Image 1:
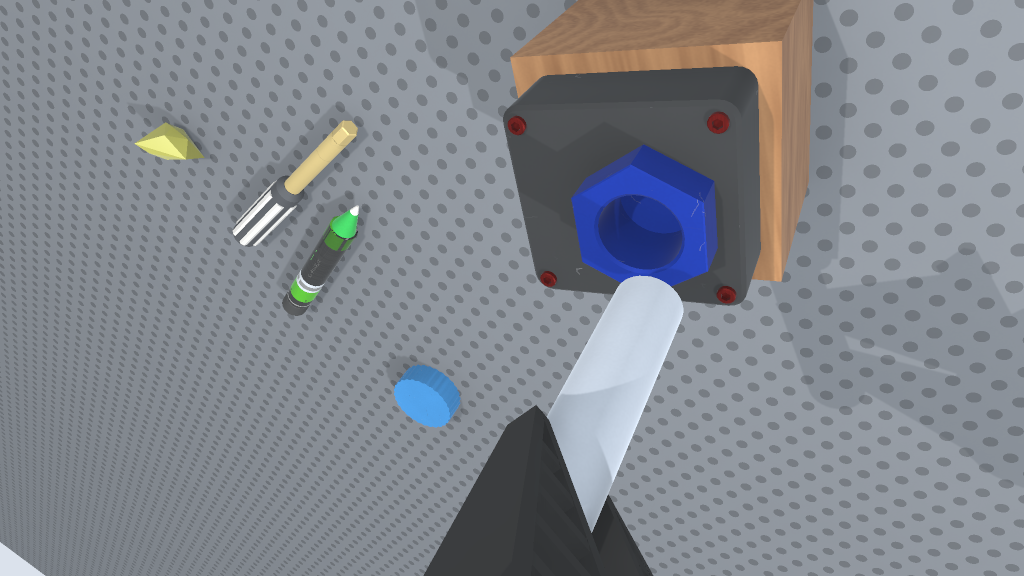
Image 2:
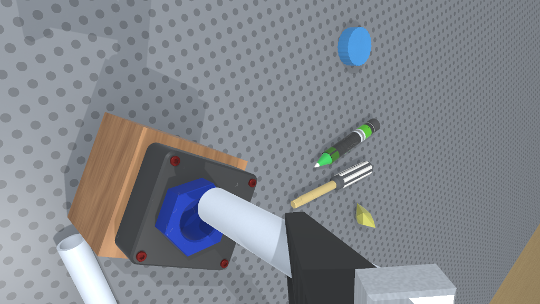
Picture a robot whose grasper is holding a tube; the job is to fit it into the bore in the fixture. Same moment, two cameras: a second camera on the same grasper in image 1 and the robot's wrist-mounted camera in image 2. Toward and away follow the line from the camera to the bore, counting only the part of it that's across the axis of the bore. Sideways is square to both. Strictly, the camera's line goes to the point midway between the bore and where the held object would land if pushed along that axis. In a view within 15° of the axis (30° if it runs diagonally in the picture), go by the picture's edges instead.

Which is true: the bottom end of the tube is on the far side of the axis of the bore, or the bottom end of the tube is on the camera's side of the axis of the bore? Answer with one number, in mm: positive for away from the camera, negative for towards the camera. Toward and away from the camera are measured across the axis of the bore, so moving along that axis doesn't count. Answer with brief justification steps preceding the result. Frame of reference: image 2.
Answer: Image 2: leading end at (213, 205), bore at (200, 220)
Image 1: leading end at (648, 304), bore at (638, 235)
Let g be the gap along the axis, d the offset away from image 2's camera, and s the offset downward in image 2
s ≈ -10.2 mm
In image 2 it looks 1.4 mm out along the axis: 0.61 g + 0.79 d + 0.03 s = 1.4
In image 1 it looks 11.6 mm across the axis (right is positive): -0.97 d - 0.24 s = 11.6
Solving: g = 15.0 mm, d = -9.4 mm
Final answer: -9.4

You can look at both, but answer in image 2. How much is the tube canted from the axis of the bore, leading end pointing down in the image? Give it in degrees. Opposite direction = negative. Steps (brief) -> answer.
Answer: Leading end at (213, 205)
50 mm back along its center line: (277, 241)
If it were straight, that would be at (277, 241)
The difference has a component of 0.0 px up in the image
At about 2.41 px/mm, that's 0.0 / 2.41 = 0.0 mm
Its tail end leans asin(0.0 / 50) = 0° that way
Final answer: 0
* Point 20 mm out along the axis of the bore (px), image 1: (615, 275)
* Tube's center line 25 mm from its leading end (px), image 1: (619, 364)
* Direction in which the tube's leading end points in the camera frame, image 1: [0.41, -0.57, 0.71]
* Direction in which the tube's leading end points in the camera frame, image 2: [-0.64, -0.20, 0.74]
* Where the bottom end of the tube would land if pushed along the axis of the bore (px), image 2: (199, 196)
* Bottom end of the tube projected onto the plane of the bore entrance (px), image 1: (663, 273)

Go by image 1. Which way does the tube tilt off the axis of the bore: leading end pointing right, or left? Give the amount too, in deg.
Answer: 0°
